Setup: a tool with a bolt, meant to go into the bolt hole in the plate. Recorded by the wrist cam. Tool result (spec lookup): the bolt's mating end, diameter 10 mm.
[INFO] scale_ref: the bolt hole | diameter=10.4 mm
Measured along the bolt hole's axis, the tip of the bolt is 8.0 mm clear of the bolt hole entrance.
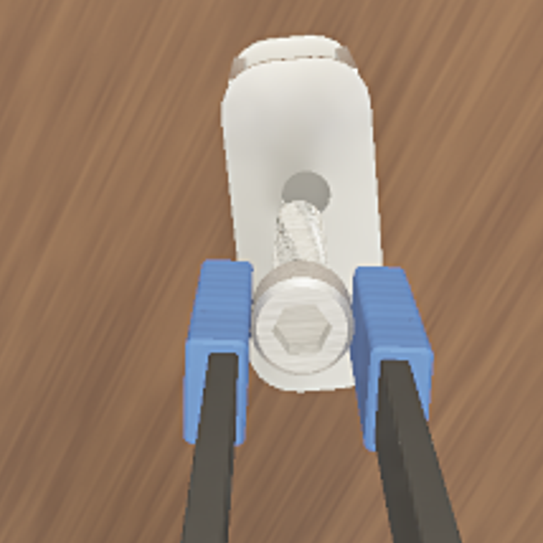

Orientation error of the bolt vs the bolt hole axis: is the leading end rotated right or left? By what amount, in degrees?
Right, 1 degree
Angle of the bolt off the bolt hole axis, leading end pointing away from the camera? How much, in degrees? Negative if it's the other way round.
+3
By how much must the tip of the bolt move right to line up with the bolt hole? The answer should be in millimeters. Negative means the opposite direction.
+1.9
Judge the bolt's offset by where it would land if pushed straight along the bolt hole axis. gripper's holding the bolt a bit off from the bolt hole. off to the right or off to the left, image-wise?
to the left
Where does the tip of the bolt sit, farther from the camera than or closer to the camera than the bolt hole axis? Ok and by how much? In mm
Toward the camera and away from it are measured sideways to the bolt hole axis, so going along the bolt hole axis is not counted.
Farther, 3.5 mm
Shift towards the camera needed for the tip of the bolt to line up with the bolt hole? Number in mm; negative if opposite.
+3.5
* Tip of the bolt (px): x=299, y=223
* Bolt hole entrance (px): x=306, y=194
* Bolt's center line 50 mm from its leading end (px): x=301, y=316
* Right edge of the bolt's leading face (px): x=322, y=221
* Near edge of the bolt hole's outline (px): x=304, y=171
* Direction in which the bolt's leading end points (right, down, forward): [0.03, -0.20, 0.98]
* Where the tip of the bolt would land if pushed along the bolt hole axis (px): x=298, y=211
